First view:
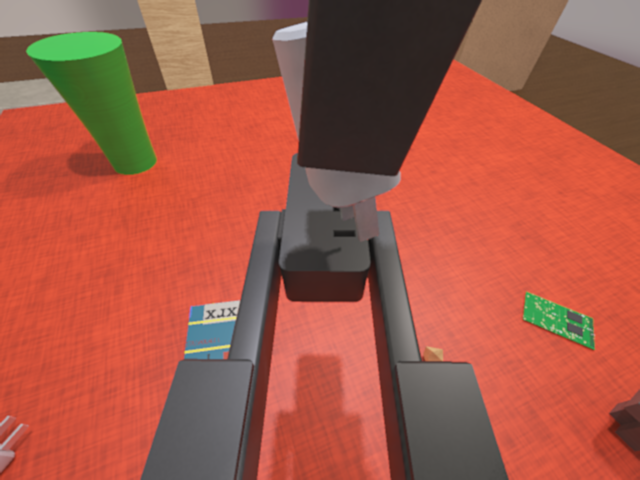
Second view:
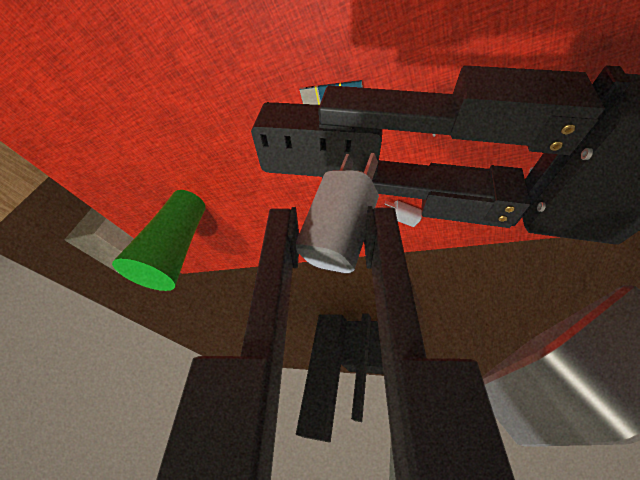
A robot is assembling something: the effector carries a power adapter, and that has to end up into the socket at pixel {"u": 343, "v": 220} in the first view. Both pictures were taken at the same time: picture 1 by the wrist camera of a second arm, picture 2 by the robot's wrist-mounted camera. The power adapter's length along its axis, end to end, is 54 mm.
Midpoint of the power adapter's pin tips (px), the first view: [359, 227]
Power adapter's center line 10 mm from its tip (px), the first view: [355, 200]
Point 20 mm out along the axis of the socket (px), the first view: [346, 178]
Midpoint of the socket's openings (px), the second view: [335, 145]
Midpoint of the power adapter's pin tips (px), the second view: [362, 157]
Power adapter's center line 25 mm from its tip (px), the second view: [345, 202]
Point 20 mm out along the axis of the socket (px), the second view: [330, 173]
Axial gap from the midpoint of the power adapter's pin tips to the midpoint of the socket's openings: 12 mm
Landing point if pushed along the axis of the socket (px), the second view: [364, 141]
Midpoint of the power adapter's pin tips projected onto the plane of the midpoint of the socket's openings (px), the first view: [356, 250]
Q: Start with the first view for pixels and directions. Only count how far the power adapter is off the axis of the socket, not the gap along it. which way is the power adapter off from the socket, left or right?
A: right
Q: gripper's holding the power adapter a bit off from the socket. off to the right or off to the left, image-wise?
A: to the right
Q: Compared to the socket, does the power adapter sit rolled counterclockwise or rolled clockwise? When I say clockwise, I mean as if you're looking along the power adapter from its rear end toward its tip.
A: Counterclockwise
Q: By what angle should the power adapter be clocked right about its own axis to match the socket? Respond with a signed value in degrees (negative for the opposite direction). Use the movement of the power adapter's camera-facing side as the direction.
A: -22
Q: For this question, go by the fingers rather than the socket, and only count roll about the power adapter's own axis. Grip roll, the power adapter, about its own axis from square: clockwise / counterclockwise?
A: Counterclockwise
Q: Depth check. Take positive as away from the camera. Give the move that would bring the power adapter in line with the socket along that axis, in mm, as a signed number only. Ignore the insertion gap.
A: +14
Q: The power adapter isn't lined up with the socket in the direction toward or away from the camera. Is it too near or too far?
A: Too near
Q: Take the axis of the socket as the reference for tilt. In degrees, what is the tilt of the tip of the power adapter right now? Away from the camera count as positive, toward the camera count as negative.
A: -11°
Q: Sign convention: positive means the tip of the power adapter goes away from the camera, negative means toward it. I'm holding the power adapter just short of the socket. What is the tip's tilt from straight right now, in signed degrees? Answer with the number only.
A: -11
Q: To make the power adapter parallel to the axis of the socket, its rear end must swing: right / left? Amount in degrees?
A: 13° right
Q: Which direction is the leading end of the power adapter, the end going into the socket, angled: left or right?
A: right
